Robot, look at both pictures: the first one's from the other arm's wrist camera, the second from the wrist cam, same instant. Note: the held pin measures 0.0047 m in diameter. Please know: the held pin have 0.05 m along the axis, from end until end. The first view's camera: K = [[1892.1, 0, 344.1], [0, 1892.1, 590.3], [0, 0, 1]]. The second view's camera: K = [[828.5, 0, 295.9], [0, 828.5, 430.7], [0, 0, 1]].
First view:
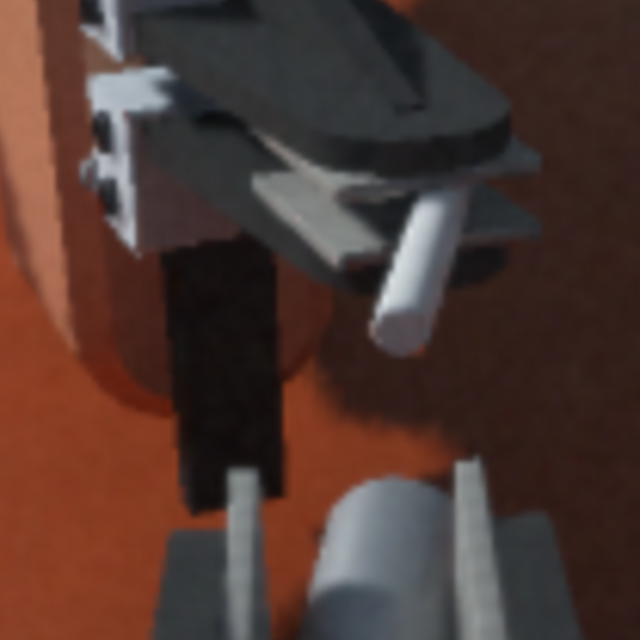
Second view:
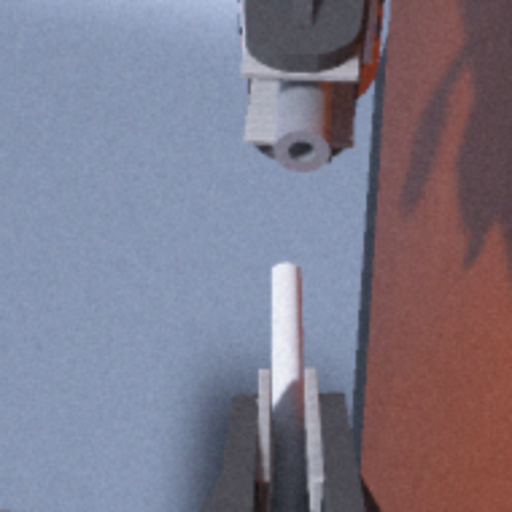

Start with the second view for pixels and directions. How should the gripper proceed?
Tilt the held pin's tail end 4° left, pivoting on its leading end. Move the held pin 1 mm right and 3 mm away from the camera. Then push it straight in.

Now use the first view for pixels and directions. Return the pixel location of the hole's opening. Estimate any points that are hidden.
[399, 541]

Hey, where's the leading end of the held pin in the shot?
[400, 332]

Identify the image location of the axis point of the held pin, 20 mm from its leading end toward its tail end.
[430, 243]

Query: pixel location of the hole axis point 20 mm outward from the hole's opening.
[427, 398]

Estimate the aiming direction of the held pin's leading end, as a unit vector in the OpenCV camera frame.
[-0.16, 0.51, -0.85]

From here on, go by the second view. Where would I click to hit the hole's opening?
[301, 152]

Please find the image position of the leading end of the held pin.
[286, 270]

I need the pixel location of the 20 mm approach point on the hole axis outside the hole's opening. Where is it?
[296, 241]

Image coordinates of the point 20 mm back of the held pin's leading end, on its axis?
[288, 381]

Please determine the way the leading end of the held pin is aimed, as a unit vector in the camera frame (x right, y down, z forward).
[-0.02, -0.91, 0.42]

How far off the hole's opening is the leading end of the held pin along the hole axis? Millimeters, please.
28 mm

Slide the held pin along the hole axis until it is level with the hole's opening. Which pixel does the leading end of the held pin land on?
[294, 139]

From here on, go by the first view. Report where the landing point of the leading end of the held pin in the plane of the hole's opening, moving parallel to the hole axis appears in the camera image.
[355, 523]
